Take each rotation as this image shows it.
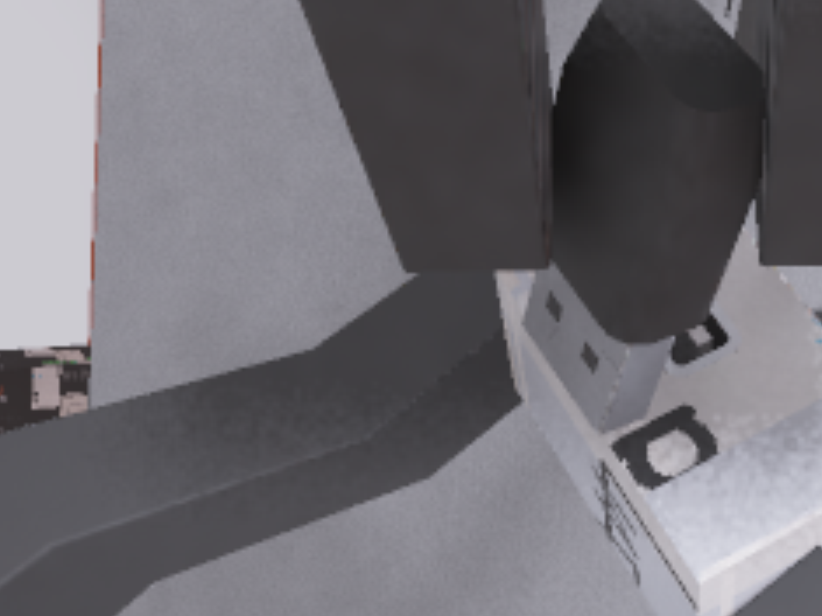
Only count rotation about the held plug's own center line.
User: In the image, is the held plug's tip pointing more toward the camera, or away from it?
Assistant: away

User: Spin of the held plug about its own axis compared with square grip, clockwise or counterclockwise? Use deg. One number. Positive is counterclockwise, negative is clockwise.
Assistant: +33
